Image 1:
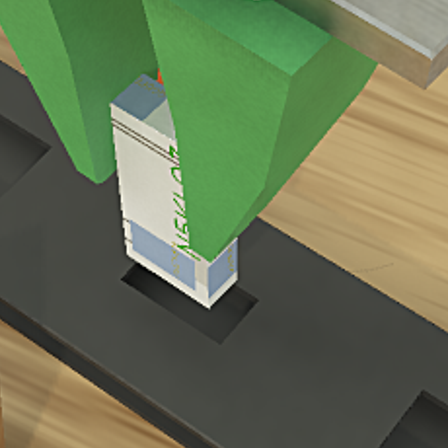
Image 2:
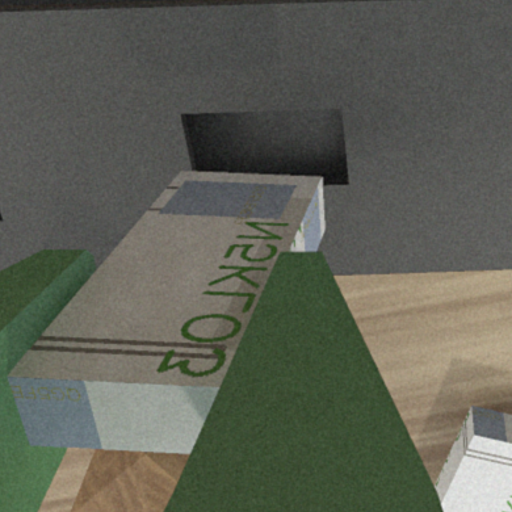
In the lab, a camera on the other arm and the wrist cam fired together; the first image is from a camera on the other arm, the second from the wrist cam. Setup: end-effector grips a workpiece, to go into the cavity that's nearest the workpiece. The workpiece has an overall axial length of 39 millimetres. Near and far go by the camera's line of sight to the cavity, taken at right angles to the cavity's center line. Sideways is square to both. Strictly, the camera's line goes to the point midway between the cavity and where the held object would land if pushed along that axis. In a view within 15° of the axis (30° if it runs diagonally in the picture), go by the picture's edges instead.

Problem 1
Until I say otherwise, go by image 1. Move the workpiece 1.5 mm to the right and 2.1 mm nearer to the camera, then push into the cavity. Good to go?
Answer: No. That move goes the wrong way. Swing the workpiece's tail end 3° to the right and 2° nearer to the camera, pivoting on its tip. Roll it 3° anticlockwise, as seen from its tail end. Move the workpiece 1.5 mm to the right and 2.1 mm further from the camera. Then slide it straight in.
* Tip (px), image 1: (181, 266)
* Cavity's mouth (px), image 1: (189, 289)
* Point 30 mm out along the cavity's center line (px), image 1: (193, 190)
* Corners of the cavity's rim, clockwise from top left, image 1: (159, 236), (259, 299), (220, 345), (120, 279)
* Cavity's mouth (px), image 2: (267, 150)
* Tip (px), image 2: (254, 200)
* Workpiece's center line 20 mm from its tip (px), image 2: (202, 286)
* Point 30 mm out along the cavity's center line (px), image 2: (213, 263)
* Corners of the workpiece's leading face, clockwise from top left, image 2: (181, 170), (321, 176), (325, 228), (189, 222)
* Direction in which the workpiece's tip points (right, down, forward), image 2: [0.04, -0.47, 0.88]
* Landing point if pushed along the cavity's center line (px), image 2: (269, 166)
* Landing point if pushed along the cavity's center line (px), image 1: (180, 299)

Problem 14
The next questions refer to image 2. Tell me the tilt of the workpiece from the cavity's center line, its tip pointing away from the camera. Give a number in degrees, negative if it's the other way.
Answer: -2

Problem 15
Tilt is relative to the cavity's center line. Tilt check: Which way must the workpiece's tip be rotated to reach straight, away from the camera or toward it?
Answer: The tip must be rotated 2° away from the camera.
